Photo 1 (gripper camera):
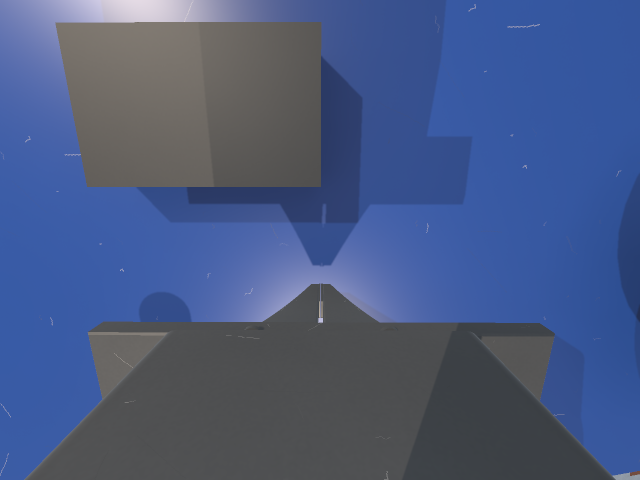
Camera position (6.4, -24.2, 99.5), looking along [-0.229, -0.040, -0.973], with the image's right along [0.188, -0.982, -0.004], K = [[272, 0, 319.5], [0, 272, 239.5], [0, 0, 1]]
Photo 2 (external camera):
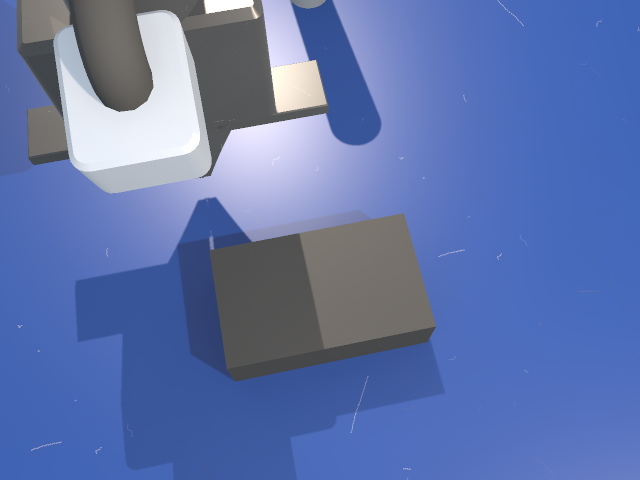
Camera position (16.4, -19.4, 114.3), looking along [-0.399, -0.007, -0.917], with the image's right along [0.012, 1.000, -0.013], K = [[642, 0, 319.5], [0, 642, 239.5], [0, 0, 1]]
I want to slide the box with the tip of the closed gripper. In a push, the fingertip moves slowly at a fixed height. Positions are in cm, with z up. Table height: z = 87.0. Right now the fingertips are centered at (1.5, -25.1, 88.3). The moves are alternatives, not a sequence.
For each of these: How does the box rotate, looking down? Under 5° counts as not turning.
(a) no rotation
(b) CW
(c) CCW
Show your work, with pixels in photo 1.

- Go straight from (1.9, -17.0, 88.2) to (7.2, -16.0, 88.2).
Center of mass: (210, 117)
Path: (136, 247) to (115, 113)
Looking along the push, its line passes 3.7 cm left of the center of mass.
Pushing on the left turns it clockwise.
Answer: b

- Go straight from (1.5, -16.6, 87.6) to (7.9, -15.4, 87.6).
Center of mass: (210, 117)
Path: (136, 252) to (110, 94)
Looking along the push, its line passes 4.2 cm left of the center of mass.
Pushing on the left turns it clockwise.
Answer: b

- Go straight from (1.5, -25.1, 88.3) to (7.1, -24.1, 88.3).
Center of mass: (210, 117)
Path: (320, 291) to (321, 157)
Looking along the push, its line passes 4.2 cm right of the center of mass.
Pushing on the right turns it counterclockwise.
Answer: c

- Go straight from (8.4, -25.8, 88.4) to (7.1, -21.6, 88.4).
Center of mass: (210, 117)
Path: (371, 129) to (258, 143)
Looking along the push, its line passes 1.2 cm left of the center of mass.
Pushing on the left turns it clockwise.
Answer: b

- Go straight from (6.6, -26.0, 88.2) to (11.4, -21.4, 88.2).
Center of mass: (210, 117)
Path: (367, 179) to (271, 18)
Looking along the push, its line passes 3.8 cm right of the center of mass.
Pushing on the right turns it counterclockwise.
Answer: c
